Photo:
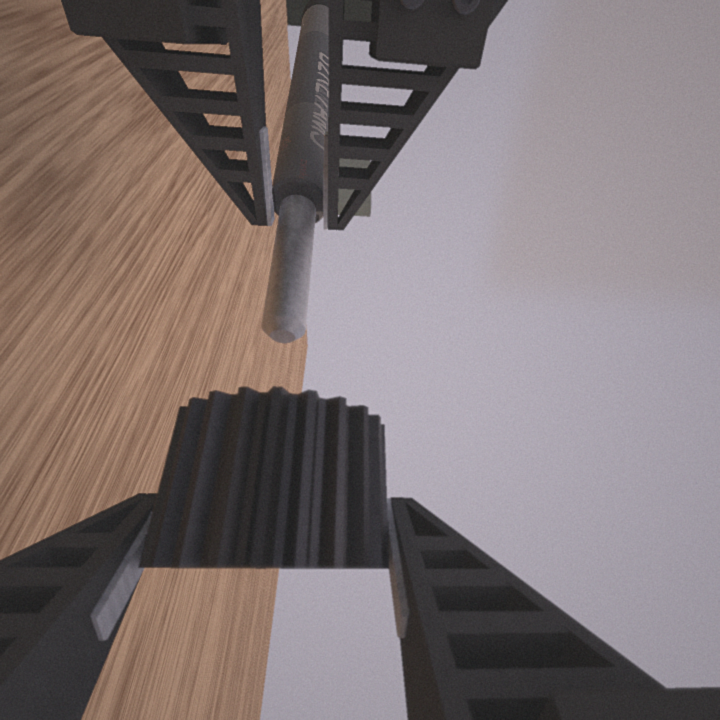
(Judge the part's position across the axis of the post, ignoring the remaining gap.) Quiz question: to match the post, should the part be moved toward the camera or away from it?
Toward it

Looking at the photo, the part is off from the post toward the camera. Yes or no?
No

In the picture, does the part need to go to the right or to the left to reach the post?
It needs to go to the left.

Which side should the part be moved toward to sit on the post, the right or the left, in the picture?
left
